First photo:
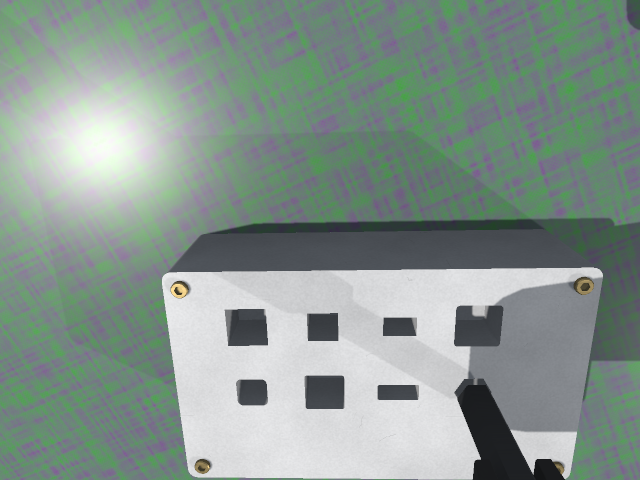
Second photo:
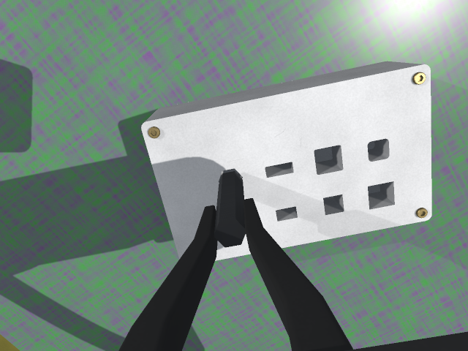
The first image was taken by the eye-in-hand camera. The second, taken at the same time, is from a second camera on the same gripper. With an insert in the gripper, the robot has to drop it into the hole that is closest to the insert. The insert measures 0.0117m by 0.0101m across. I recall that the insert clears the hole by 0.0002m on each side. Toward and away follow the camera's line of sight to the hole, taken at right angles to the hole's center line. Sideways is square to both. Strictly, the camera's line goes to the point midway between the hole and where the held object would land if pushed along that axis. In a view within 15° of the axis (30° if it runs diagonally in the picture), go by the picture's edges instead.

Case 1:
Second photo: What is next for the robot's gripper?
It's lined up and straight, so guide it straight in.
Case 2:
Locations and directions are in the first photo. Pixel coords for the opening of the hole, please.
(472, 392)
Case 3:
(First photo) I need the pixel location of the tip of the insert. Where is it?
(475, 398)
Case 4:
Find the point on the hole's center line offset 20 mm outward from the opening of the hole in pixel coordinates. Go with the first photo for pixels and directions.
(490, 435)
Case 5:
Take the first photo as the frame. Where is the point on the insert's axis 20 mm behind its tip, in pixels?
(496, 443)
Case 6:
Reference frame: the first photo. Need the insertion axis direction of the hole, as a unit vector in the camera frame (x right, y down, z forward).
[0.04, -0.32, 0.95]
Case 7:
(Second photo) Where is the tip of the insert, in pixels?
(230, 181)
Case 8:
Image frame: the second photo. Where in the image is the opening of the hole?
(230, 179)
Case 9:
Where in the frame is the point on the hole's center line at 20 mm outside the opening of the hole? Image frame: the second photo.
(231, 195)
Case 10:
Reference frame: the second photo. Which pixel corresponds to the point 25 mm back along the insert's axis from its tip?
(230, 203)
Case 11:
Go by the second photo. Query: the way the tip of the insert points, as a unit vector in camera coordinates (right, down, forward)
[0.00, -0.34, 0.94]
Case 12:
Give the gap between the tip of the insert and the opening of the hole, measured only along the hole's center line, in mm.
3.2 mm
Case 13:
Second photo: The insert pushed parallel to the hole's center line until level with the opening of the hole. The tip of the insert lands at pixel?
(230, 179)
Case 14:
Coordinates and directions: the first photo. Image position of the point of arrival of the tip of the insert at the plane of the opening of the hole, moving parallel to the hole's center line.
(472, 392)
